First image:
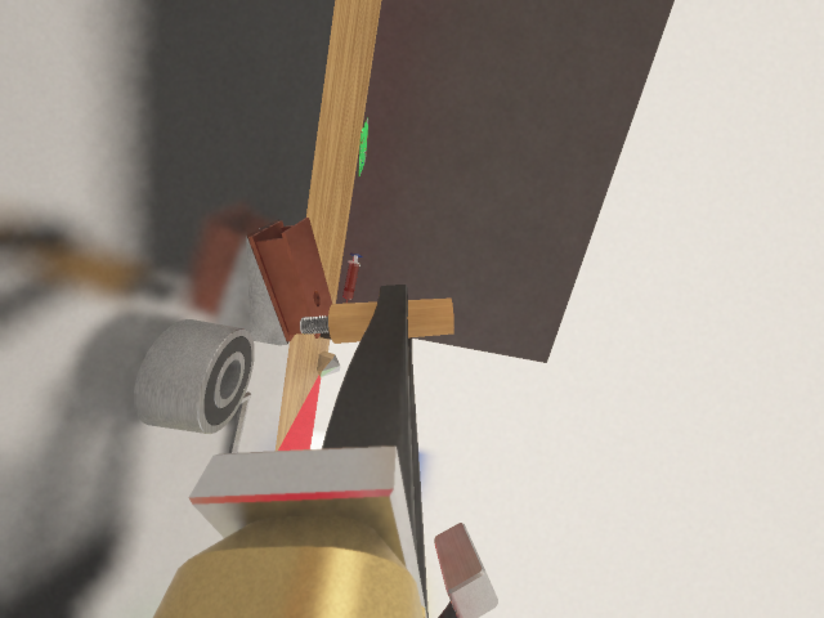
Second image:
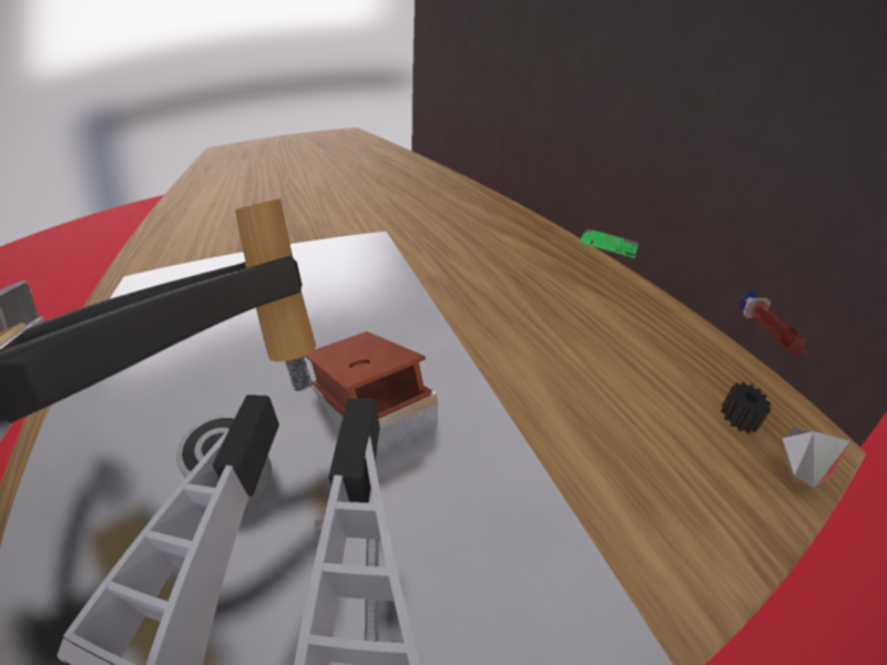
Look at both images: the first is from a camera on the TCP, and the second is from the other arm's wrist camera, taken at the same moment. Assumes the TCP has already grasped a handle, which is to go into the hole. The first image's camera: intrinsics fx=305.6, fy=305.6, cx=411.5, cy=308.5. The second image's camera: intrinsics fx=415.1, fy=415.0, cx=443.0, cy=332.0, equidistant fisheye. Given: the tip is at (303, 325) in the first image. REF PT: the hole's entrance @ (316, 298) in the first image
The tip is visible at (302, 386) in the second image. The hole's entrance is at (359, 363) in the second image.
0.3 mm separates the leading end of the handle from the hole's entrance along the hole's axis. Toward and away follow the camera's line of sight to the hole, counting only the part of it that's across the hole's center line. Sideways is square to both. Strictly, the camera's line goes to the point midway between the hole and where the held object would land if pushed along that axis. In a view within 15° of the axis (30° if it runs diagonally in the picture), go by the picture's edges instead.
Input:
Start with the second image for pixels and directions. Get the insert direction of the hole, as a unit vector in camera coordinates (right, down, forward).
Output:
[0.16, 0.93, 0.32]
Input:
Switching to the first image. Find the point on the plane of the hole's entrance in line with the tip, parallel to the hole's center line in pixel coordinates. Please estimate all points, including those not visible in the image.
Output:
(302, 326)
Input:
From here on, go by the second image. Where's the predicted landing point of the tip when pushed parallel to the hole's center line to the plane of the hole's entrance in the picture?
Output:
(303, 387)
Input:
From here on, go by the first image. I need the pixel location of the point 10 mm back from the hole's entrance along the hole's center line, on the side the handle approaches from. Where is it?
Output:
(331, 297)
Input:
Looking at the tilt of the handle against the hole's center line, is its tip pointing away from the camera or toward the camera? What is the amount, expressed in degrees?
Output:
toward, 1 deg
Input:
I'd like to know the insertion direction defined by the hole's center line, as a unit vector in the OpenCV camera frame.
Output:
[-0.99, 0.10, 0.06]
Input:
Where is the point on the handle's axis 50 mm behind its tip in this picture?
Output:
(391, 320)
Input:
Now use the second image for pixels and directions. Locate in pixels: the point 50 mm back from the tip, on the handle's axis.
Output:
(274, 282)
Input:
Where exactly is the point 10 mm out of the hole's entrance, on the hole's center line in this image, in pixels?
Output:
(354, 345)
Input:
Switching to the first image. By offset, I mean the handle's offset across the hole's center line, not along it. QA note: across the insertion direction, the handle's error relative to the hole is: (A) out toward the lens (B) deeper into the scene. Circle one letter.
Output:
A
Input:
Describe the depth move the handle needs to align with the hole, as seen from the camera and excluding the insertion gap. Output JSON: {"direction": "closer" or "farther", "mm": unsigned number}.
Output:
{"direction": "farther", "mm": 26.7}
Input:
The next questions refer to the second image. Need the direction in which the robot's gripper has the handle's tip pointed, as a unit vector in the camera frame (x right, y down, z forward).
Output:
[0.14, 0.93, 0.35]
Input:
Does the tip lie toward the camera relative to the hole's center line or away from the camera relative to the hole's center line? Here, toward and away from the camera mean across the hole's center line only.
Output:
toward
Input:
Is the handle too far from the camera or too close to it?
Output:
Too close to the camera, by 9.8 mm.
